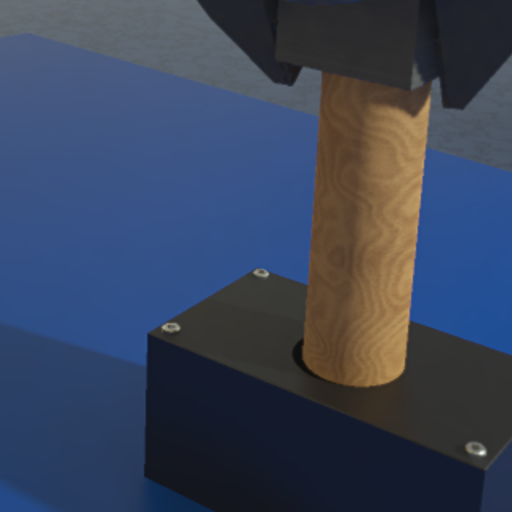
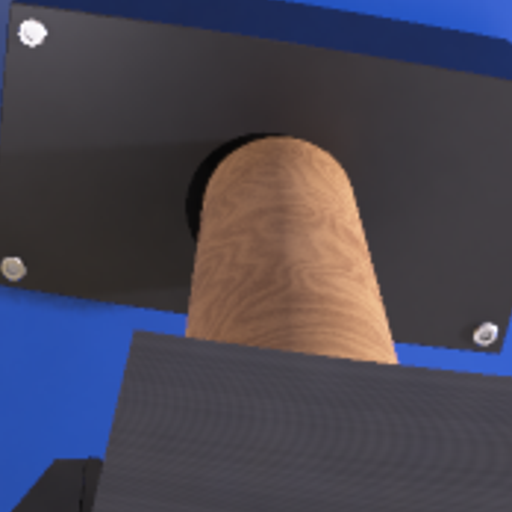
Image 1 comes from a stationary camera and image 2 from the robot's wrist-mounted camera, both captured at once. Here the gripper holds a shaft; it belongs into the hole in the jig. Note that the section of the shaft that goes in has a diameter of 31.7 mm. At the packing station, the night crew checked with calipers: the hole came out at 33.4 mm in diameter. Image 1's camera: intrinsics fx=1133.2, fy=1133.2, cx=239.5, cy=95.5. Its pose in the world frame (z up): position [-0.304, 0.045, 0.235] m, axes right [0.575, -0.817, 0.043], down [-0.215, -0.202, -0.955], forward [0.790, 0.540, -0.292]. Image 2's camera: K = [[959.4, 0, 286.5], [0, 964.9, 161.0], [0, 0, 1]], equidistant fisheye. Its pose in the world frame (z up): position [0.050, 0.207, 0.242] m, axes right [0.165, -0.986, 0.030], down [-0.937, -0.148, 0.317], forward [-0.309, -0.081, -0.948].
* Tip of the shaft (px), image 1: [353, 359]
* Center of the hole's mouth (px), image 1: [344, 356]
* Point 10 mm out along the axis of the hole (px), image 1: [347, 328]
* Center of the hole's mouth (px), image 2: [265, 209]
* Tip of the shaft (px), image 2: [279, 209]
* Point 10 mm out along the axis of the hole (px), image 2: [265, 227]
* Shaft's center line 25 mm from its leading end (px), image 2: [282, 259]
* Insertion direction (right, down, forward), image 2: [-0.03, -0.32, 0.95]
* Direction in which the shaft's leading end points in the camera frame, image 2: [-0.03, -0.32, 0.95]
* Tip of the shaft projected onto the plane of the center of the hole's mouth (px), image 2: [279, 209]
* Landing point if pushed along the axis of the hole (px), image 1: [353, 359]
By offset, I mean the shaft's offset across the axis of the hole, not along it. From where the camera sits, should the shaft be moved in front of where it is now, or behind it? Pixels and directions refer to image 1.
behind
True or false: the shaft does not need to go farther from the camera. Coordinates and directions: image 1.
False
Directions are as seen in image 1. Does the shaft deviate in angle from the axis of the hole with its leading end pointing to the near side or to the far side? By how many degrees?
0 degrees
